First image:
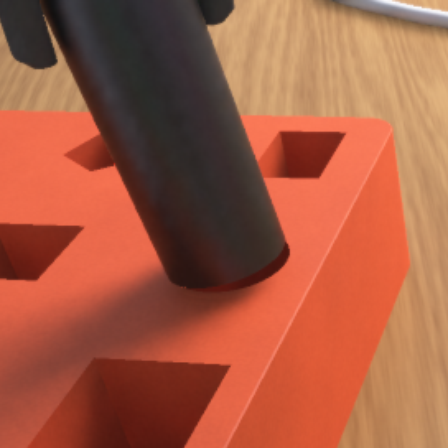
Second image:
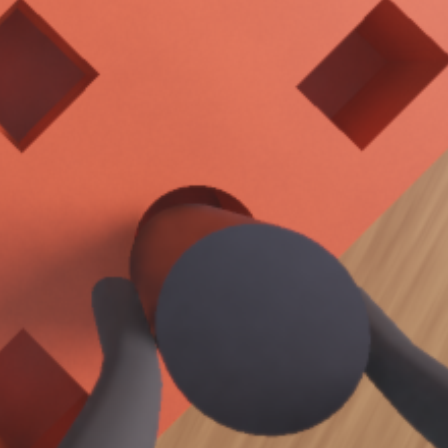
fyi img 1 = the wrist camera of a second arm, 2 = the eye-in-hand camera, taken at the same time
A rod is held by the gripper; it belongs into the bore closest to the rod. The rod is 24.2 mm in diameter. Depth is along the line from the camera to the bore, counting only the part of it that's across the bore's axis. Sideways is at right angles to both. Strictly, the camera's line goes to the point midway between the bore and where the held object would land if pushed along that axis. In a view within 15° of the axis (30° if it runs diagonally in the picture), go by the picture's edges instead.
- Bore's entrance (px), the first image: (229, 258)
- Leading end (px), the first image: (226, 254)
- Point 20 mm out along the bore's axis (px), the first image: (204, 167)
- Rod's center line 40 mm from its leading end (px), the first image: (141, 53)
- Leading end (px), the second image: (194, 268)
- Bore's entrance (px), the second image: (198, 249)
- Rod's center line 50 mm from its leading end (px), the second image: (239, 308)
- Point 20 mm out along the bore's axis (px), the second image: (224, 272)
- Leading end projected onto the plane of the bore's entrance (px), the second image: (191, 265)
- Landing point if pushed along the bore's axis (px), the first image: (229, 267)

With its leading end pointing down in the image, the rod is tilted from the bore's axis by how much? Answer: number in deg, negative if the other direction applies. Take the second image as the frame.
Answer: 5.9

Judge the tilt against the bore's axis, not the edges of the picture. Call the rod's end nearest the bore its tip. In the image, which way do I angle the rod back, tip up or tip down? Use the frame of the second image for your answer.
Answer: Tip up

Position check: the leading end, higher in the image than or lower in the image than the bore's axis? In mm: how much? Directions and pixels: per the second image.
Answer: Lower, 3.1 mm

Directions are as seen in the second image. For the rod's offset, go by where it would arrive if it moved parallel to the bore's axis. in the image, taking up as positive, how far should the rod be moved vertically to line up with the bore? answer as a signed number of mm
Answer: +3.1 mm

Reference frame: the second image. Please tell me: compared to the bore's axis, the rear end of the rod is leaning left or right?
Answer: Left

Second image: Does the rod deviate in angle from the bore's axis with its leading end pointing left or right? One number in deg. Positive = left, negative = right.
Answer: -5.4

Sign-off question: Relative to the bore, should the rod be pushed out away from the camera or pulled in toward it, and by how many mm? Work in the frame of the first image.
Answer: Out away from the camera, 3.3 mm

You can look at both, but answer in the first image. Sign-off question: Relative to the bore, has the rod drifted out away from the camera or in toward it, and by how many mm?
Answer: In toward the camera, 3.3 mm

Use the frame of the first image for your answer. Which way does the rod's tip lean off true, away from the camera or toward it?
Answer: Toward

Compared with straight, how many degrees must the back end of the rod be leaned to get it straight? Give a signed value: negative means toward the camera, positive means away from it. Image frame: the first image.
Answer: -4.0°

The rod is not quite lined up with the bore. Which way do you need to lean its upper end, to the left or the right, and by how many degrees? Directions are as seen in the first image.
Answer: To the right, 6.8°

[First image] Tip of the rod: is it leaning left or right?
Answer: Right.
